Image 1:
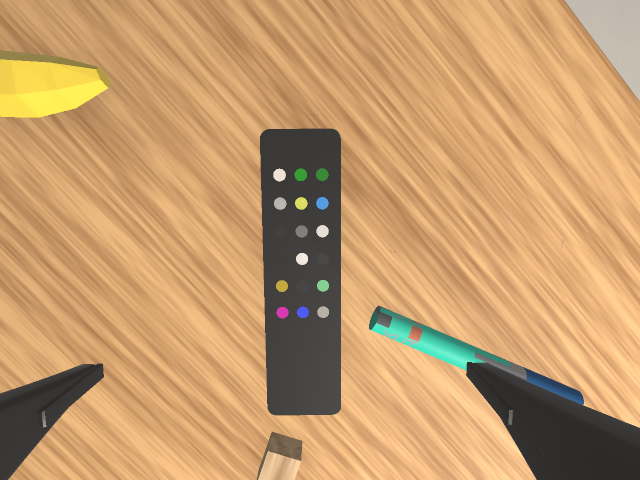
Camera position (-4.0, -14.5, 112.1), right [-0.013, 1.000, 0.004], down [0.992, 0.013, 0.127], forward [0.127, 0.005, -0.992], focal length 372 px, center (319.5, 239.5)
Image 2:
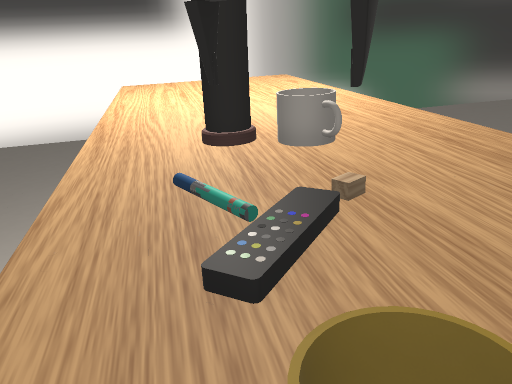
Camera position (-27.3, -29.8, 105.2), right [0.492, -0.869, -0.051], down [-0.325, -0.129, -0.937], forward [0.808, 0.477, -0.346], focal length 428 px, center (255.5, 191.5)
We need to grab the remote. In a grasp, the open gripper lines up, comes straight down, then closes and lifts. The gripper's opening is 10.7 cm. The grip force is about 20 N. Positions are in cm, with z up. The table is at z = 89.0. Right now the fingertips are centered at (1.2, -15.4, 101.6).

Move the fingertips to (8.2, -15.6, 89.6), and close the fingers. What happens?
It's held firmly, and lifts cleanly.

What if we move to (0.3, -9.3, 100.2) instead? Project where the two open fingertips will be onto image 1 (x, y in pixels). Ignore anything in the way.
(311, 326) and (633, 324)

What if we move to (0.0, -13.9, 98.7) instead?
(188, 303) and (477, 302)

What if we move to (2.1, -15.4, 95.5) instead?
(181, 325) and (412, 324)

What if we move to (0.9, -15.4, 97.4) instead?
(163, 313) and (425, 312)

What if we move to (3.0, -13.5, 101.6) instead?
(169, 428) and (523, 426)

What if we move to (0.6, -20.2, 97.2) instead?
(48, 305) and (308, 304)

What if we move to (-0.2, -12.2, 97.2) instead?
(243, 289) and (504, 288)
